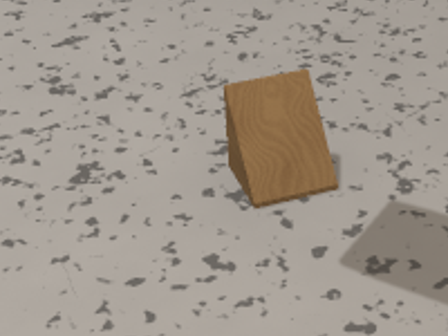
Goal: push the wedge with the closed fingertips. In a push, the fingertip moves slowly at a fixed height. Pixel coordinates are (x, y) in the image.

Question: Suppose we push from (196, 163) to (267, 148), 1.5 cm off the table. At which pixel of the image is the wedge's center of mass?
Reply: (277, 143)

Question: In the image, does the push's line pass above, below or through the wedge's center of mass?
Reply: Through it

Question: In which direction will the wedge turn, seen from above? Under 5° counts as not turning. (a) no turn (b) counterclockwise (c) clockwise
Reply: a
